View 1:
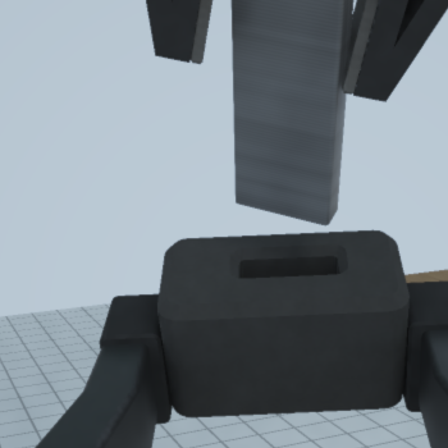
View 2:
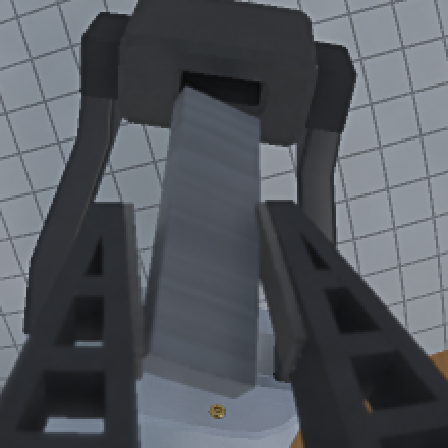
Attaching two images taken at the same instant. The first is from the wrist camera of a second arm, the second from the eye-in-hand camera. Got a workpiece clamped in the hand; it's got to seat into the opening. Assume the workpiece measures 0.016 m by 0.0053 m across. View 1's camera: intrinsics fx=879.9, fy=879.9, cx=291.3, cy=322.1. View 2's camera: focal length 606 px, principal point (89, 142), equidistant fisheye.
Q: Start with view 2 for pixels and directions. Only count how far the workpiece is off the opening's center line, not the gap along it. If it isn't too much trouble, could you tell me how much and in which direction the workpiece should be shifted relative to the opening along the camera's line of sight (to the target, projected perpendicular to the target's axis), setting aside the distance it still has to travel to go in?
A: 1.8 mm away from the camera
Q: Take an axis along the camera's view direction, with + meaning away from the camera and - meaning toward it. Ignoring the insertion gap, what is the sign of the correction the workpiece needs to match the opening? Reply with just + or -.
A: +
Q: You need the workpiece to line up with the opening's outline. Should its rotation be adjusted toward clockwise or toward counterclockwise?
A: It should be adjusted toward counterclockwise.
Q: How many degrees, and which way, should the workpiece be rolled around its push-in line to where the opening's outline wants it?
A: 23° counterclockwise.
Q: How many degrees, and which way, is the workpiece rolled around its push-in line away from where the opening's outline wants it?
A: 23° clockwise.
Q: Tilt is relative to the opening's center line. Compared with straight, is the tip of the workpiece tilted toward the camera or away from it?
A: The tip is tilted 5° toward the camera.
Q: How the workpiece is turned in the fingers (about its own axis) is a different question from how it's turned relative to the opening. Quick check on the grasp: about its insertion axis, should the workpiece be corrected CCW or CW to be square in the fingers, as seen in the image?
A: CCW
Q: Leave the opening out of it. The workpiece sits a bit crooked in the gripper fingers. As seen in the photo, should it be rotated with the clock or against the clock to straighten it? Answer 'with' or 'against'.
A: against
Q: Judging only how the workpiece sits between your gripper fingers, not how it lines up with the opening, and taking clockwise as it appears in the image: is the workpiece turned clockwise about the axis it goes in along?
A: Yes
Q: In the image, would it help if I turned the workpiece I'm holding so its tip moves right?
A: Yes
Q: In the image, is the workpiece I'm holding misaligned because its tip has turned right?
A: No
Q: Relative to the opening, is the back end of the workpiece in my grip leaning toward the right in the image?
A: Yes
